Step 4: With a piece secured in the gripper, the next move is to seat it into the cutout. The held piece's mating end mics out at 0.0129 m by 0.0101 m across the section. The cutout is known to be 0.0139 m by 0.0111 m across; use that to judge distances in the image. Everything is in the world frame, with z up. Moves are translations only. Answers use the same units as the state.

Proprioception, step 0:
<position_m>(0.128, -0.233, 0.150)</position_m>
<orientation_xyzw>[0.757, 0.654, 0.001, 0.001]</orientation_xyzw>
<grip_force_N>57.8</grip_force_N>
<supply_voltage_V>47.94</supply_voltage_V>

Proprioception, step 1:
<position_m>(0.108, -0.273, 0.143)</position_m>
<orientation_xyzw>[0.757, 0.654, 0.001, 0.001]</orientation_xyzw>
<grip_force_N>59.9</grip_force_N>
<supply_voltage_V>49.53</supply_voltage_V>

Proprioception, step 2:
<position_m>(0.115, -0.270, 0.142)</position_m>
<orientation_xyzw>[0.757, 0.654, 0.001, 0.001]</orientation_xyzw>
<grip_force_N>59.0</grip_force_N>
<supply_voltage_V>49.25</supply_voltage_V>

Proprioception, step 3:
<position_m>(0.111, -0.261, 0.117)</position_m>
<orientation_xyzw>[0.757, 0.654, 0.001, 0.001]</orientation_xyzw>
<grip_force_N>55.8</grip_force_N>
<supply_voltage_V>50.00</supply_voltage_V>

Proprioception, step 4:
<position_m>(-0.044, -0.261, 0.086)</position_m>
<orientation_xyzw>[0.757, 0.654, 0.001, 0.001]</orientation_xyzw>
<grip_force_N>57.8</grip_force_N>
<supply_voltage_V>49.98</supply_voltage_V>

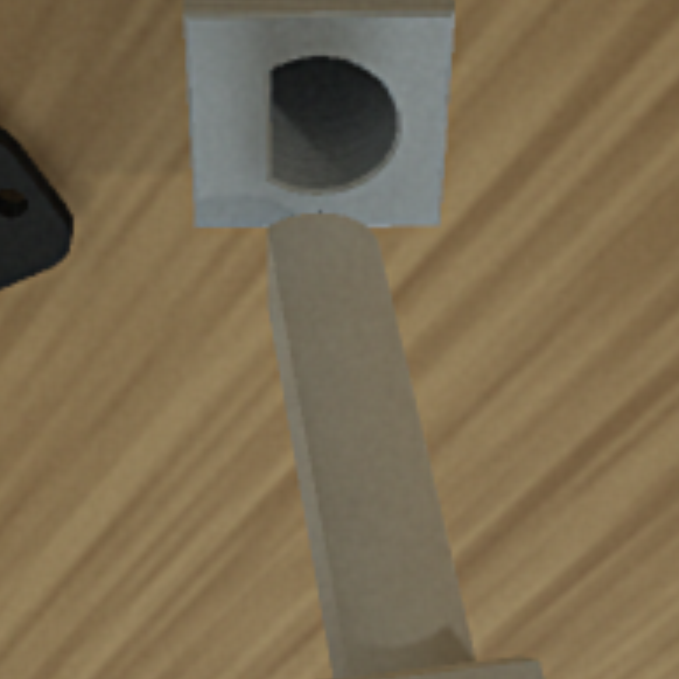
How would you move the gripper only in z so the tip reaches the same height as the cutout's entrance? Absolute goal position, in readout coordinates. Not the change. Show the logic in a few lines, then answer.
Now at (-0.044, -0.261, 0.086)
Move by (0.000, 0.000, -0.006)
x: -0.044 + 0.000 = -0.044
y: -0.261 + 0.000 = -0.261
z: 0.086 - 0.006 = 0.080
=> (-0.044, -0.261, 0.080)

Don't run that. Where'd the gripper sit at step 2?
(0.115, -0.270, 0.142)
